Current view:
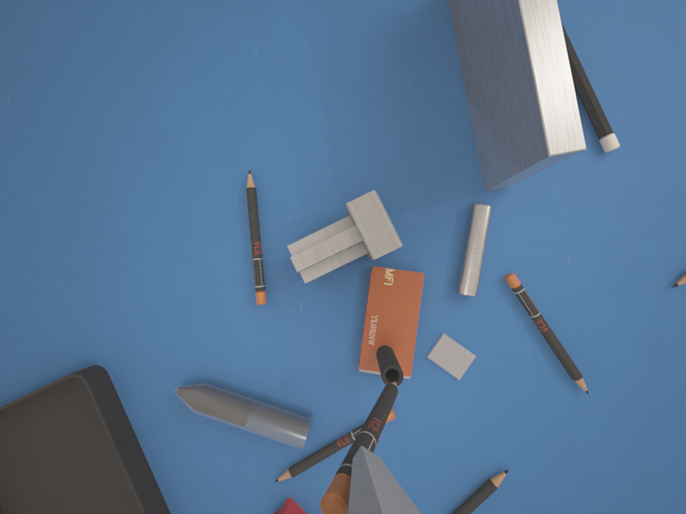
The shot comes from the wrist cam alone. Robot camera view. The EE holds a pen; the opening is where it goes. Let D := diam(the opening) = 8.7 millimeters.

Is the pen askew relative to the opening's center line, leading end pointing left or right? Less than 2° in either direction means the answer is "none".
right
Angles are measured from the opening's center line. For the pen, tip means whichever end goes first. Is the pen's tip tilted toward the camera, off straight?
No.
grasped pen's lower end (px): [395, 381]
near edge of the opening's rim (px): [390, 369]
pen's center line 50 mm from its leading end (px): [377, 418]
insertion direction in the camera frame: [0.04, 0.02, 1.00]
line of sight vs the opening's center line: 20.7°
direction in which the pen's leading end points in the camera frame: [0.31, 0.06, 0.95]
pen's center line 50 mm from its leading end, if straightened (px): [410, 426]
